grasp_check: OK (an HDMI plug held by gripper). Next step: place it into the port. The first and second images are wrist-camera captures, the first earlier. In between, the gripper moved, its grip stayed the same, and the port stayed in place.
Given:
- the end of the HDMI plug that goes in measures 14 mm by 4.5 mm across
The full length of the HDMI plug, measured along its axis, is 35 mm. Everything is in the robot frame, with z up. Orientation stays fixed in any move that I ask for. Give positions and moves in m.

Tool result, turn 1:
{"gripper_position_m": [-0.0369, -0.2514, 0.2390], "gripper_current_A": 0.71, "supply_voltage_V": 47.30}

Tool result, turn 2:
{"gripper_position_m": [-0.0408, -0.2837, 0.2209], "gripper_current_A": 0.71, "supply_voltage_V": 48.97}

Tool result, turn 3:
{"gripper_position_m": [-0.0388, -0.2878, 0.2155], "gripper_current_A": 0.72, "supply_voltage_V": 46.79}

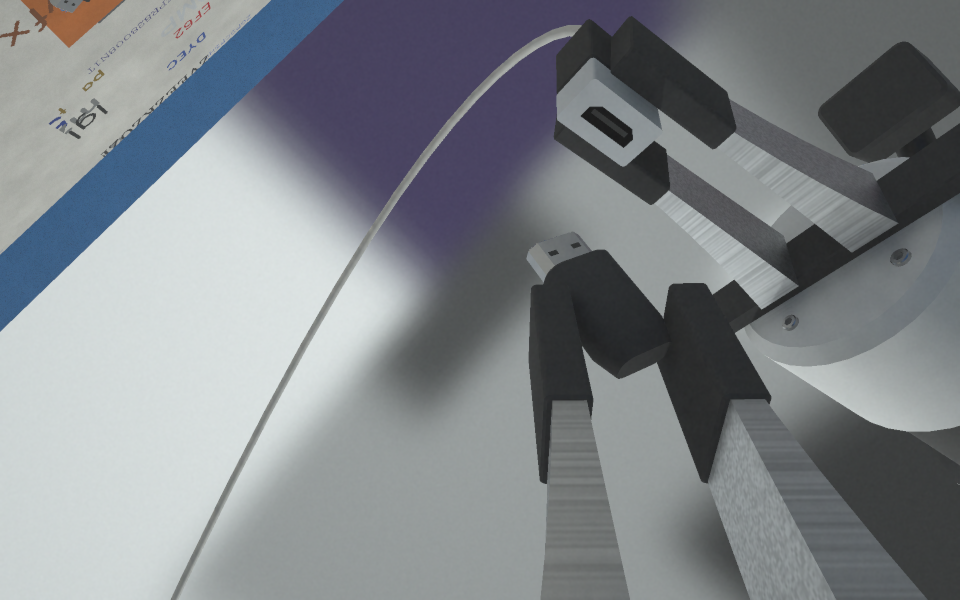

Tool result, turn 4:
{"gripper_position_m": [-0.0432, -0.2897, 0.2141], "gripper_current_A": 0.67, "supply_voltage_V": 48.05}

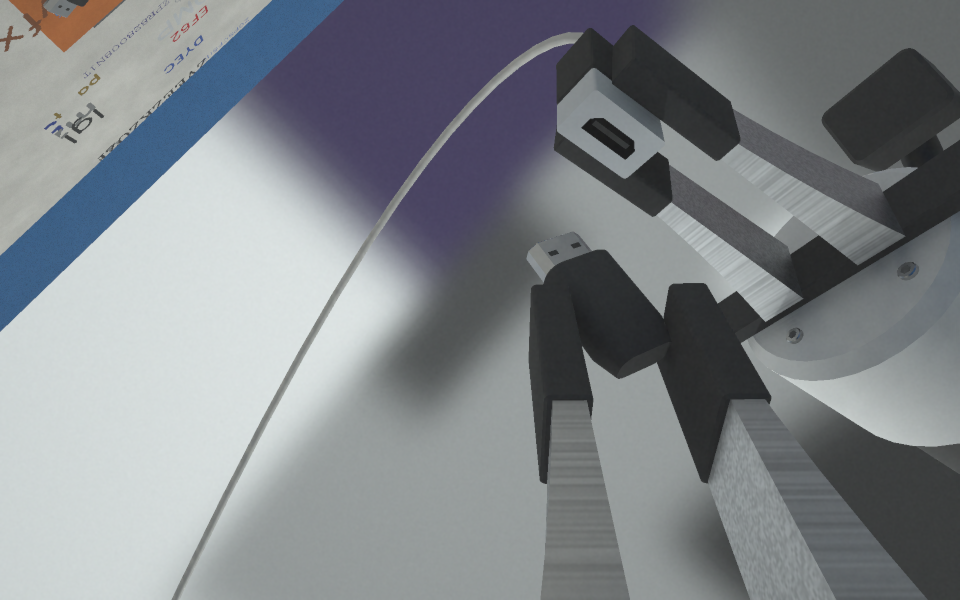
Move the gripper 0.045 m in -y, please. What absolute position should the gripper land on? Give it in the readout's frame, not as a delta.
[-0.0432, -0.3347, 0.2141]

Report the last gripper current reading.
0.67 A

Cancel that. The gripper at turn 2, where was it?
[-0.0408, -0.2837, 0.2209]
